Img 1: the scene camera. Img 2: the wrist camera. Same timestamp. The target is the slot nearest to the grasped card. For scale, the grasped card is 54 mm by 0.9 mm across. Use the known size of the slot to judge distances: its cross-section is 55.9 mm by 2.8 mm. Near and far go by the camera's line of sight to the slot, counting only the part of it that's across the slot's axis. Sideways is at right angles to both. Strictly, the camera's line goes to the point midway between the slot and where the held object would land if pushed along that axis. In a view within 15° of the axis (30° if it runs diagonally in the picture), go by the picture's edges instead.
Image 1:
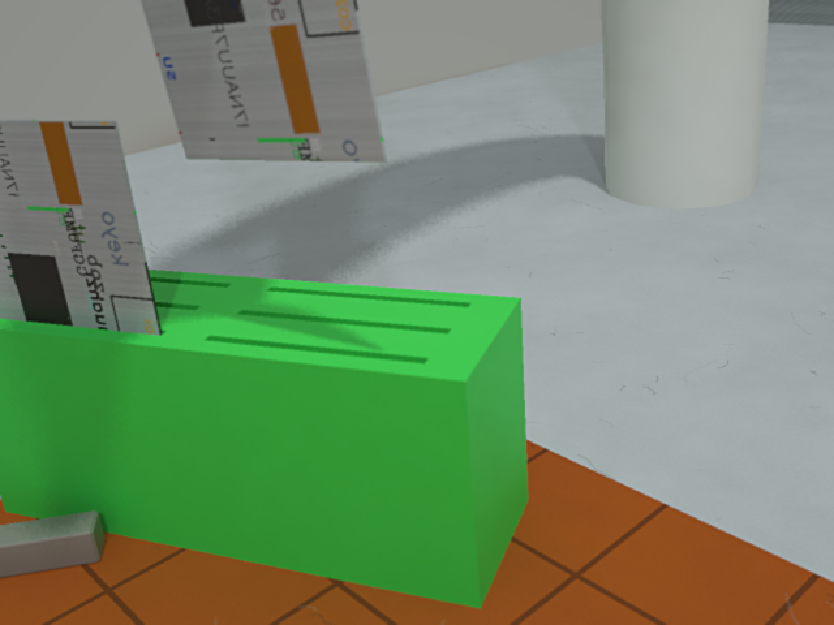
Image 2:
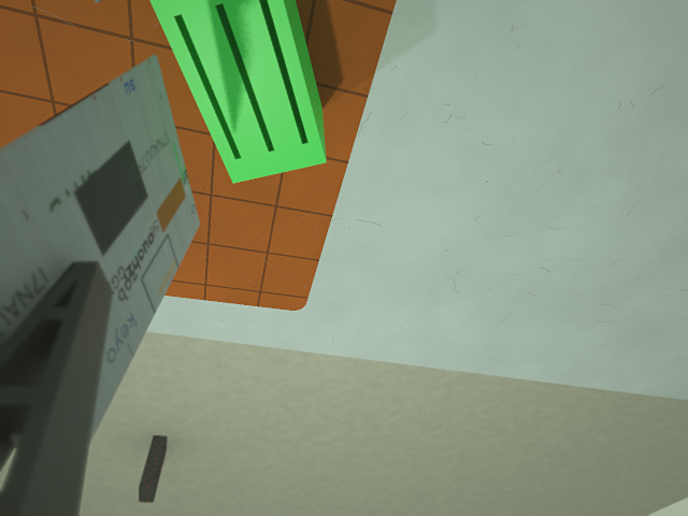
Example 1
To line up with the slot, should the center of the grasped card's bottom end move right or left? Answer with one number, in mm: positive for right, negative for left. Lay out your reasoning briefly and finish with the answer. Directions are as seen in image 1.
Tip at (279, 160), slot at (311, 348)
Gap along the axis ≈ 44.3 mm
Pushed straight in, it lands at (307, 353)
Its miss has a component of 4.9 px left
Scale that way ≈ 4.48 px/mm
Offset = 4.9 / 4.48 = 1.1 mm
Answer: 1.1
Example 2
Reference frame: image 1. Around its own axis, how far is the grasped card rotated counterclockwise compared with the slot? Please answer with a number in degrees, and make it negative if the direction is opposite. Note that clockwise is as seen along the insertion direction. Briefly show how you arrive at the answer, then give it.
Across its tip, its midline runs from (192, 159) to (380, 161)
Matched to the slot, that would run from (176, 167) to (393, 152)
So it's rolled about 12° clockwise
Answer: -12
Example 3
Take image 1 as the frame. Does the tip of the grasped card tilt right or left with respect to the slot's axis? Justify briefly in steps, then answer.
Tip at (279, 160)
20 mm back along its center line: (255, 62)
If it were straight, that would be at (265, 60)
The difference has a component of 9.9 px left
At about 5.17 px/mm, that's 9.9 / 5.17 = 1.9 mm
Its back end leans asin(1.9 / 20) = 5° that way, so its tip points right
Answer: Right
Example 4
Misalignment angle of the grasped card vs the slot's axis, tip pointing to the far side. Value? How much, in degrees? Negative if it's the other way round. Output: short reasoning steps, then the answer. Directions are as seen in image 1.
If it were straight, the grasped card would be seen about 76° from end-on
It's seen about 76° from end-on
Its back end leans 76 - 76 = 0°
Answer: 0
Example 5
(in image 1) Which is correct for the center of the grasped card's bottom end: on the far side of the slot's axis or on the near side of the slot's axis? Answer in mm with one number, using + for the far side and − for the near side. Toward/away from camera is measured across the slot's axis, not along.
-1.9
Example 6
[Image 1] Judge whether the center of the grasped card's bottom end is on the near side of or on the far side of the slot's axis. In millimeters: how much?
1.9 mm to the near side
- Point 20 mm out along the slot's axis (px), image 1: (299, 266)
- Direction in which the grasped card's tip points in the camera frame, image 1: [0.17, 0.89, 0.42]
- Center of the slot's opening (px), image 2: (211, 95)
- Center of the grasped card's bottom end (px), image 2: (180, 150)
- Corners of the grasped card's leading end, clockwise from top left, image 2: (155, 60), (158, 60), (199, 220), (196, 220)
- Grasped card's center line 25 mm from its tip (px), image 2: (149, 189)
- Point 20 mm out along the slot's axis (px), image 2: (201, 116)
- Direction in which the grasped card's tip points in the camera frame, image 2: [0.00, -0.61, 0.79]
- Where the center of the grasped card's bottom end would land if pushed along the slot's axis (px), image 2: (206, 96)
